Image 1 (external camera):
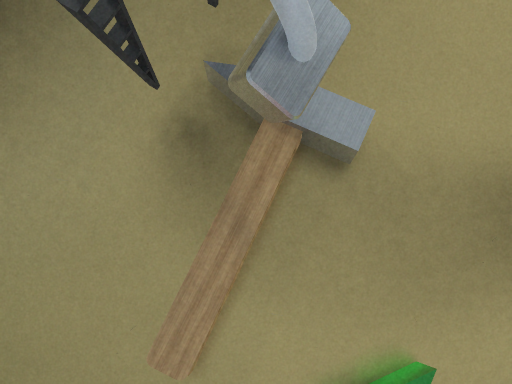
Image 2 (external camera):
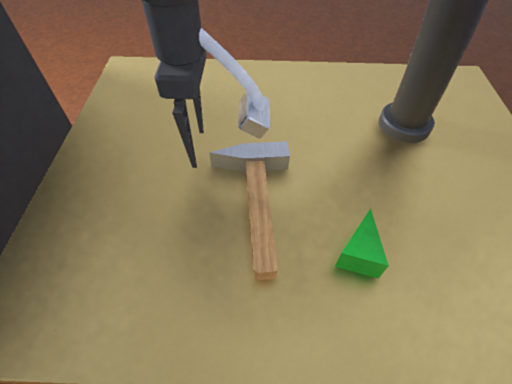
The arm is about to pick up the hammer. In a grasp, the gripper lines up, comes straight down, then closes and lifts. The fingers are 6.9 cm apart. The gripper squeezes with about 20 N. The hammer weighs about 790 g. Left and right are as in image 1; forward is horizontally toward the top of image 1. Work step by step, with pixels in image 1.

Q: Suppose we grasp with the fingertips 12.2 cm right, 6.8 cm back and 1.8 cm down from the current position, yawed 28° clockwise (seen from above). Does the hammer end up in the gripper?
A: Open fingertips: (319, 171) and (404, 122)
Their height above the table: 1.7 cm
Way in: clear.
The fingers overlap it by 1.4 cm from their tips.
They only catch its edge, so the first finger pushes it aside.
Answer: No.
